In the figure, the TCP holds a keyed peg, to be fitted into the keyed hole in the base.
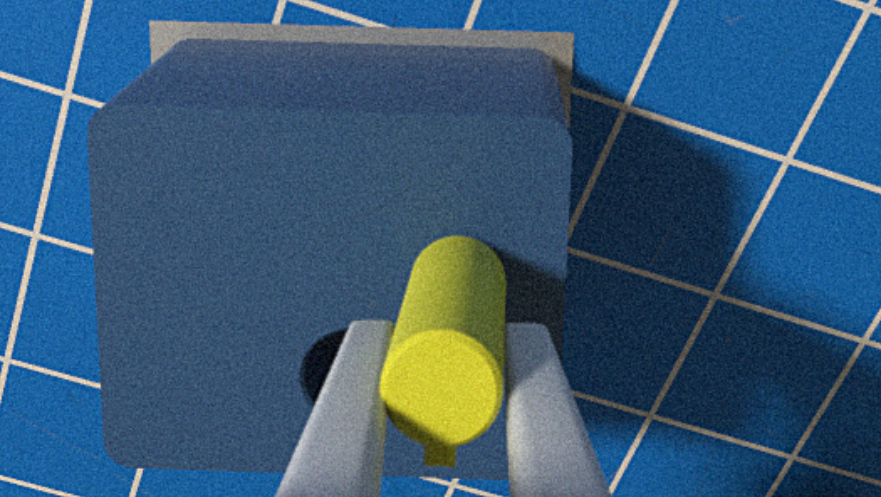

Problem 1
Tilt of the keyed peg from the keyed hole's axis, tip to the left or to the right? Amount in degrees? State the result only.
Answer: Right, 2°

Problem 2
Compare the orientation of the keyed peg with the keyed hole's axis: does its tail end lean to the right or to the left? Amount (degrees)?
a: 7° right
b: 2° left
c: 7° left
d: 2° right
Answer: b

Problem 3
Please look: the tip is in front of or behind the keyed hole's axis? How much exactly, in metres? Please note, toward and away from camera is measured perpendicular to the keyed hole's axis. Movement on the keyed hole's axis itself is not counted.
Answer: In front, 0.0178 m

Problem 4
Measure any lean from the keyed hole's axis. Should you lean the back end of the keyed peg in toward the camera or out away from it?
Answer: away

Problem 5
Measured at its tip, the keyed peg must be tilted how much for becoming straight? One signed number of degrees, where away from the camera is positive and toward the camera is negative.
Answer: -7°

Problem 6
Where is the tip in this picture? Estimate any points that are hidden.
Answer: x=458, y=280

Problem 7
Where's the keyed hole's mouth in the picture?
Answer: x=355, y=378

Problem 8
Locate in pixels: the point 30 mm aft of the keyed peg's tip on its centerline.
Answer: x=445, y=363

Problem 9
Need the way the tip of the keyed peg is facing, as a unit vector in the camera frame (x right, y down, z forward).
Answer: [0.04, -0.11, 0.99]

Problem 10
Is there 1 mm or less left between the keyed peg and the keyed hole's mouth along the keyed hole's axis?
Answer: Yes

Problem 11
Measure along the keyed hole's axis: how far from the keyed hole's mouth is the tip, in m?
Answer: 0.0009 m

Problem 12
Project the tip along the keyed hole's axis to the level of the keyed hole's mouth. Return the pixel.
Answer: x=458, y=278

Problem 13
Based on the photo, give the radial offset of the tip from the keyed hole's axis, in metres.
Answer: 0.0217 m
